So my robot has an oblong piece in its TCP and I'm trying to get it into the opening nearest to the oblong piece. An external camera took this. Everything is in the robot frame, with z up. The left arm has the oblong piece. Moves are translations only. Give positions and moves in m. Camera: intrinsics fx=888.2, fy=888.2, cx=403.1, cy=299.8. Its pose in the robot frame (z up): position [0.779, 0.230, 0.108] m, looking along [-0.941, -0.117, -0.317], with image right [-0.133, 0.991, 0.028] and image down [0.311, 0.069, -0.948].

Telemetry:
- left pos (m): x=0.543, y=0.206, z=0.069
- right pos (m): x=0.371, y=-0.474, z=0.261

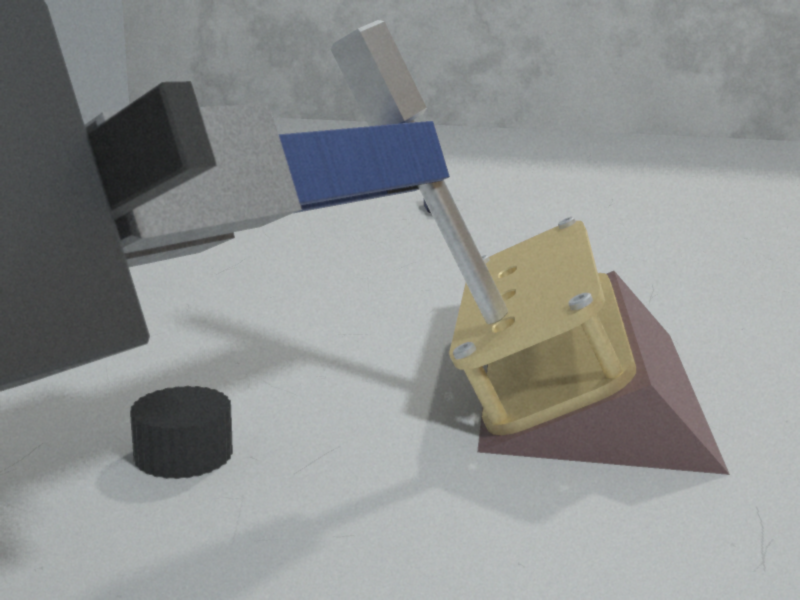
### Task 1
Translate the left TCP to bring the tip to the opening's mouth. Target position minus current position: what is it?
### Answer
x=-0.001, y=0.002, z=-0.002
